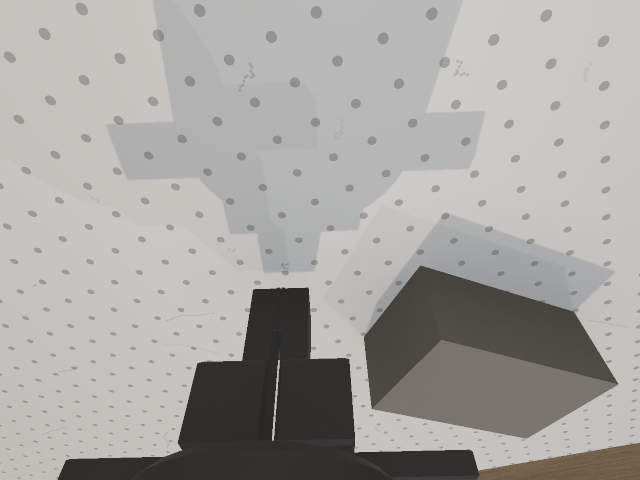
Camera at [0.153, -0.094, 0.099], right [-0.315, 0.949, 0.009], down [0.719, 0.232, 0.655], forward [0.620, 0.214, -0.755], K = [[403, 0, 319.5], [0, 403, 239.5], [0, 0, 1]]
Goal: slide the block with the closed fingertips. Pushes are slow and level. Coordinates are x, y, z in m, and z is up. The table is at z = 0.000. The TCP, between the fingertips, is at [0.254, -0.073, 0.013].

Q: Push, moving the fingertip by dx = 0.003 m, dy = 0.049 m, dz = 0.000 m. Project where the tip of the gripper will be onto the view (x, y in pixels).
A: [412, 335]

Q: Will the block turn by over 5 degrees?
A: No.

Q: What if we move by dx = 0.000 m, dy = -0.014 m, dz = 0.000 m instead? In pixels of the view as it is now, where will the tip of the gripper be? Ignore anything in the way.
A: [242, 294]

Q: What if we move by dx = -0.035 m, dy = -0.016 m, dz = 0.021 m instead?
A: [249, 265]
